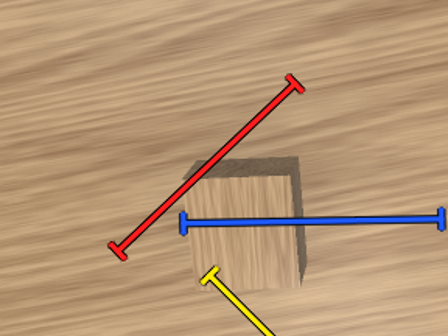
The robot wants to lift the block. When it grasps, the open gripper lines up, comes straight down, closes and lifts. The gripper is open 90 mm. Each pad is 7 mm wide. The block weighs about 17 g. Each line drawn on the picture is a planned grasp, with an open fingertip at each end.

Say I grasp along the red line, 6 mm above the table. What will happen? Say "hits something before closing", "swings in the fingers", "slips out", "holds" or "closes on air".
slips out
